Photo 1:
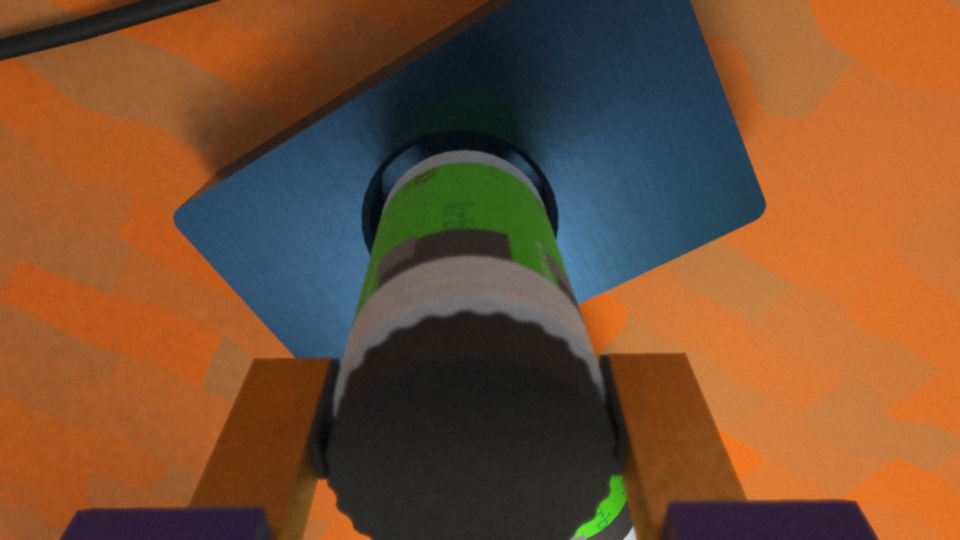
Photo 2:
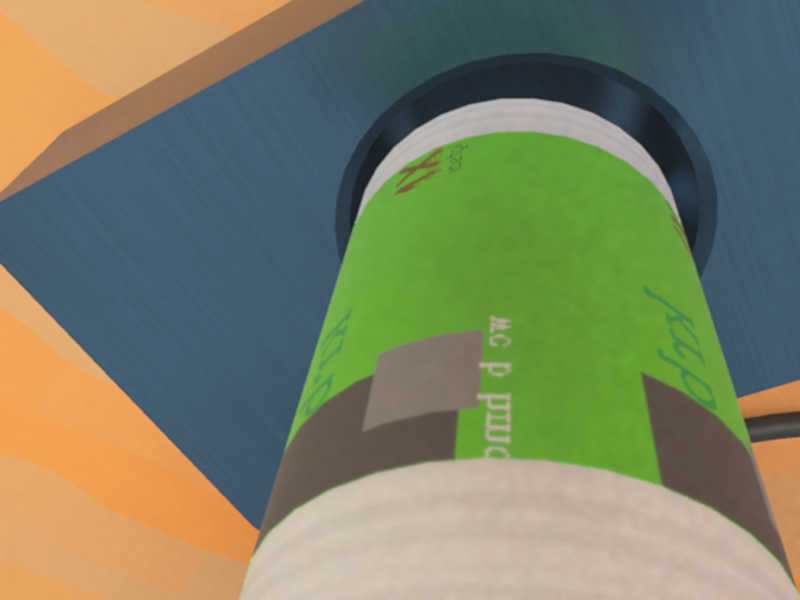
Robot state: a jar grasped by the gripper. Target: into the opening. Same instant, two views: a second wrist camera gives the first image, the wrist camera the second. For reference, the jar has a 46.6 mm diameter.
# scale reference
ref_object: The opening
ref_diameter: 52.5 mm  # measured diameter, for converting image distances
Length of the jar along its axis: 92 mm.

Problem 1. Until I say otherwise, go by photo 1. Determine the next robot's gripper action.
It's lined up and straight, so slide it straight in.
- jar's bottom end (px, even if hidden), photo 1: (464, 227)
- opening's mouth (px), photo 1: (460, 226)
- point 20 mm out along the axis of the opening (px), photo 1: (458, 259)
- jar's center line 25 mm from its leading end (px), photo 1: (465, 269)
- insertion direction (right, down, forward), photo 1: [-0.01, -0.49, 0.87]
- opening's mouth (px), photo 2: (520, 238)
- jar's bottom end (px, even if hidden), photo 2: (512, 241)
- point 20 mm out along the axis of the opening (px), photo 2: (526, 319)
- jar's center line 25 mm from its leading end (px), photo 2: (512, 350)
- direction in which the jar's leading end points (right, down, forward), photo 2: [0.11, -0.60, 0.79]
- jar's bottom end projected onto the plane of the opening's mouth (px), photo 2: (512, 238)
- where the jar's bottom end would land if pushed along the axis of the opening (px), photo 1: (464, 226)
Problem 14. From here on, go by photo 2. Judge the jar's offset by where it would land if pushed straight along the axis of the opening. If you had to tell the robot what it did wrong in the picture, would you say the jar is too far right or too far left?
I'd say it's too far left.
